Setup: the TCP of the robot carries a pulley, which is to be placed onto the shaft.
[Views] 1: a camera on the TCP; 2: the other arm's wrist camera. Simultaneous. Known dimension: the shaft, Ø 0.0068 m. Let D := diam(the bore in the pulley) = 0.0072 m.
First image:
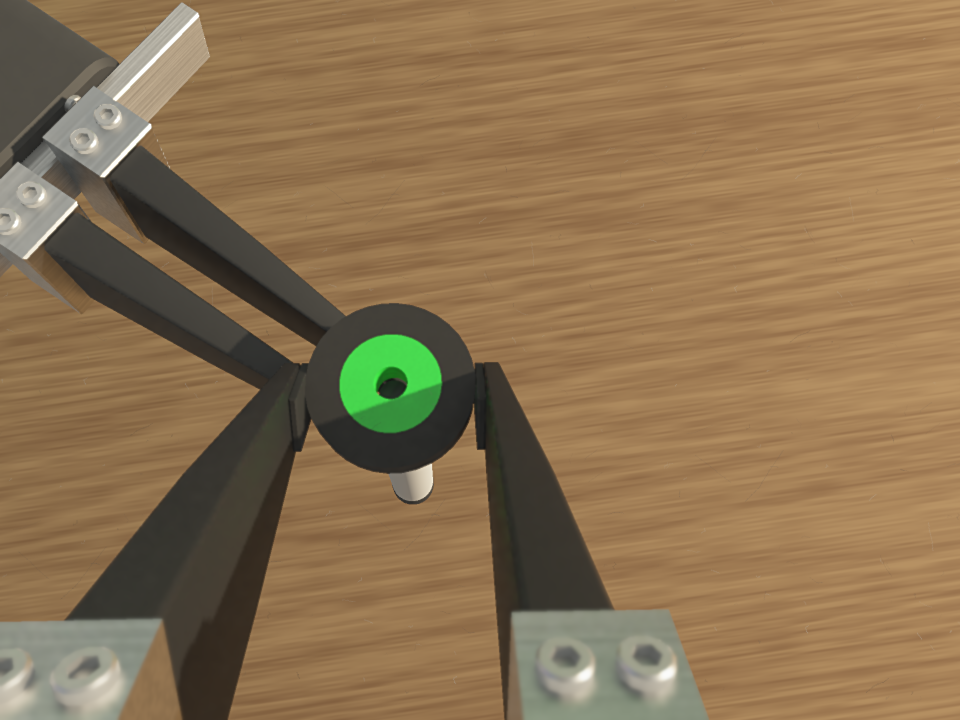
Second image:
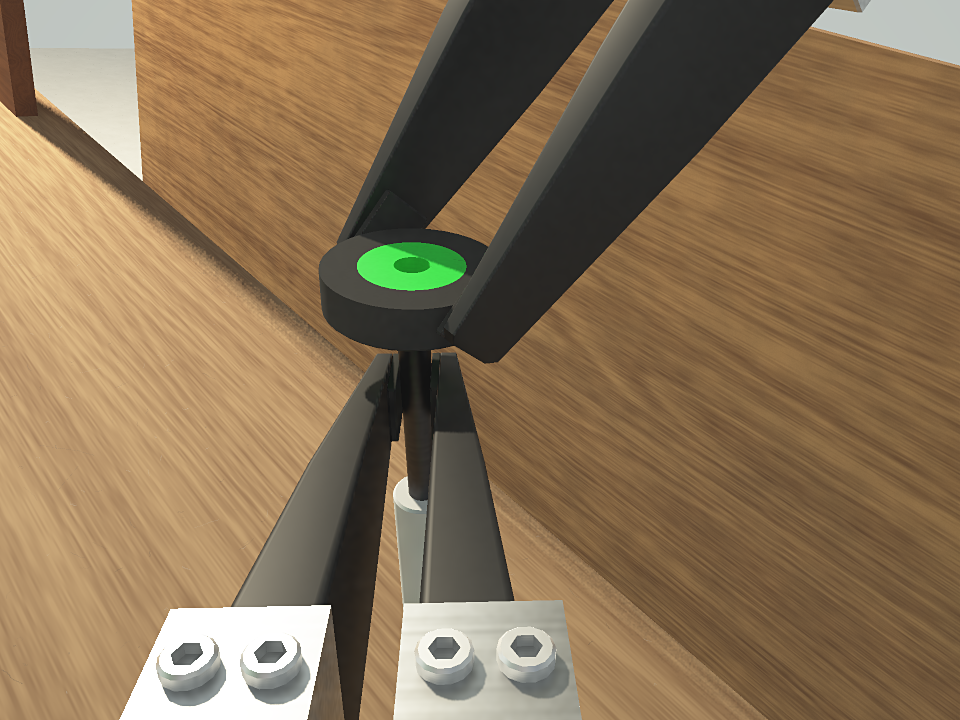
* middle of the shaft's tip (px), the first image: [394, 394]
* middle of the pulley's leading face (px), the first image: [393, 393]
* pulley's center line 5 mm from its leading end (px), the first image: [392, 387]
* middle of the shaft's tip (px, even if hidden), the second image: [412, 312]
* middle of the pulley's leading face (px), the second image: [412, 306]
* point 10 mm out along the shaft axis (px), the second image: [409, 268]
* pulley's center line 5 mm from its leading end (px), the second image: [412, 284]
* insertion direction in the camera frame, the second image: [0.00, 0.84, 0.54]
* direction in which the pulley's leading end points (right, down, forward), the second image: [-0.04, 0.85, 0.53]
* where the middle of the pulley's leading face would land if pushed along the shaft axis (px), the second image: [412, 312]
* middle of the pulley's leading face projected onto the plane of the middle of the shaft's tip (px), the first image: [394, 395]
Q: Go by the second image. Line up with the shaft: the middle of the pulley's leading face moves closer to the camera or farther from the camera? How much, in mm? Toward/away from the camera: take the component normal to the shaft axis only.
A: 0 mm
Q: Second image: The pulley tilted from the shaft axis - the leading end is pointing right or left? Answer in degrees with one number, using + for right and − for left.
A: -3
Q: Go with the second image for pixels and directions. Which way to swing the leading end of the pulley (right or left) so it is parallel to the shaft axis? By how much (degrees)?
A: right, 3°
